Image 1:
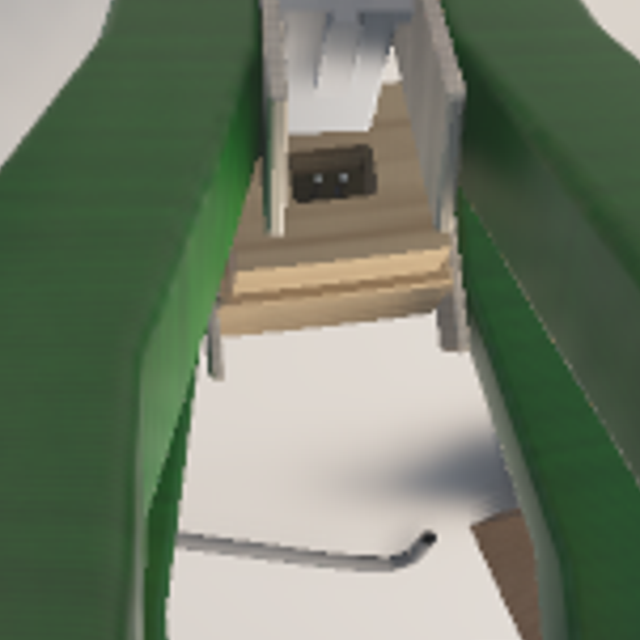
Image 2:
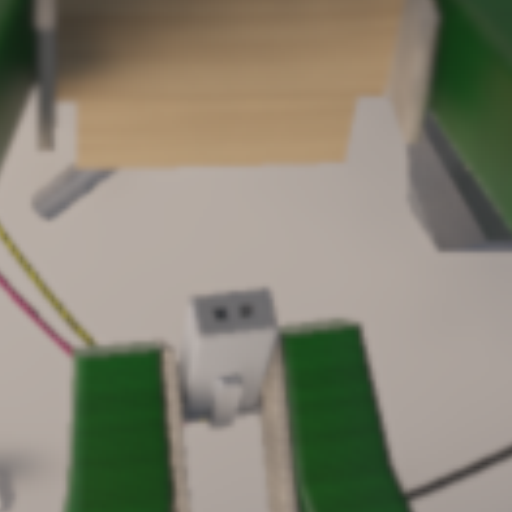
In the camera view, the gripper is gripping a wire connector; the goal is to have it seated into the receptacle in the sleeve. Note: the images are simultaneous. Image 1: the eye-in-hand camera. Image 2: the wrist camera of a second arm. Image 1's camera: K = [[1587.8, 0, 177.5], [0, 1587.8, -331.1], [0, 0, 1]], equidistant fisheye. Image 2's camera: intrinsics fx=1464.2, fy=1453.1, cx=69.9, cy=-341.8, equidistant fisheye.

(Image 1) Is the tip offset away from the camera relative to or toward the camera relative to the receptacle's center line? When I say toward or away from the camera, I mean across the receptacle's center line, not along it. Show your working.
Image 1: tip at (318, 105), receptacle at (333, 173)
Image 2: tip at (234, 312), receptacle at (204, 83)
Let g be the gap along the axis, d the offset away from image 1's camera, and s the offset to the right in image 1
s ≈ -2.9 mm
In image 1 it looks 4.9 mm out along the axis: 0.32 g + 0.95 d + 0.03 s = 4.9
In image 2 it looks 22.3 mm out along the axis: 0.67 g - 0.64 d + 0.37 s = 22.3
Solving: g = 30.2 mm, d = -4.9 mm
Final answer: Toward
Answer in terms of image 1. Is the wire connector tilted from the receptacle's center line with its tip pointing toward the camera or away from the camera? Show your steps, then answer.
If it were straight, the wire connector would be seen about 21° from end-on
It's seen about 27° from end-on
Its tail end leans 27 - 21 = 6° away from the camera, so its tip points toward the camera
Final answer: Toward
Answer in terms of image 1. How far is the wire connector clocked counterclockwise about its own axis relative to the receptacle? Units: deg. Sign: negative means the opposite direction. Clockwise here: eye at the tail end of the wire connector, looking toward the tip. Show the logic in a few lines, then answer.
Across its tip, its midline runs from (268, 105) to (368, 105)
Matched to the receptacle, that would run from (268, 110) to (367, 101)
So it's rolled about 6° clockwise
Final answer: -6
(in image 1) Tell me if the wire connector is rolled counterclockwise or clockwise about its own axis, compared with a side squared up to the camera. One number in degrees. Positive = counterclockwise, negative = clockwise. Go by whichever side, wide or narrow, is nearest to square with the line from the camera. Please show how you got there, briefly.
Across its tip, its midline runs from (268, 105) to (368, 105)
Square to the camera, that would run from (269, 96) to (367, 114)
So it's rolled about 12° counterclockwise
Final answer: 12
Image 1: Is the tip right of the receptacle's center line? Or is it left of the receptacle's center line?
Left
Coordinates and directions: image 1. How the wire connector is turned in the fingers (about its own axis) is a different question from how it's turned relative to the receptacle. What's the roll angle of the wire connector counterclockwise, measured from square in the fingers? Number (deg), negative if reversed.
0
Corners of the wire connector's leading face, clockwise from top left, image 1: (267, 78), (366, 78), (369, 133), (268, 134)
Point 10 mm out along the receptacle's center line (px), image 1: (343, 140)
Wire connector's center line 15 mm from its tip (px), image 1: (336, 14)
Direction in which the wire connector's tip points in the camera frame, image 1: [-0.01, 0.67, 0.75]
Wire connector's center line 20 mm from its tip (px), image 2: (215, 395)
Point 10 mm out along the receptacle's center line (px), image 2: (197, 158)
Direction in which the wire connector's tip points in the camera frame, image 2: [0.01, -0.80, -0.60]
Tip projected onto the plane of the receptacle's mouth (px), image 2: (263, 113)
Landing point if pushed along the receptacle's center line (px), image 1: (291, 211)
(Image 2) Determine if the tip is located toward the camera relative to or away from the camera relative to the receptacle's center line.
Toward
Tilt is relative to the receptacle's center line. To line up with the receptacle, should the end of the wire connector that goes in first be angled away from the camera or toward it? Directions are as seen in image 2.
away
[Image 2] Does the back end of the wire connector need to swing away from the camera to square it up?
No
